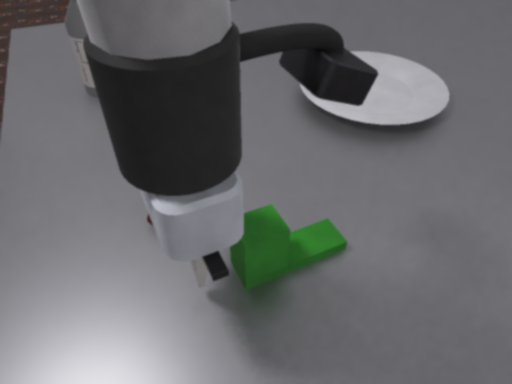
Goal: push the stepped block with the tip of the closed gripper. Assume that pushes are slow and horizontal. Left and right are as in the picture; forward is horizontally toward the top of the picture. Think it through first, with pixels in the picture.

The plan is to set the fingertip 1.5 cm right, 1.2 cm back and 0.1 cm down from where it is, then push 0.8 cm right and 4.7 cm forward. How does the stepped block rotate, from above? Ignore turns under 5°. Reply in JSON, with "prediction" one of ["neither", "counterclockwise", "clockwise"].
Center of mass: (271, 246)
Path: (219, 298) to (231, 250)
Looking along the push, its line passes 3.4 cm left of the center of mass.
Pushing on the left turns it clockwise.
Answer: {"prediction": "clockwise"}
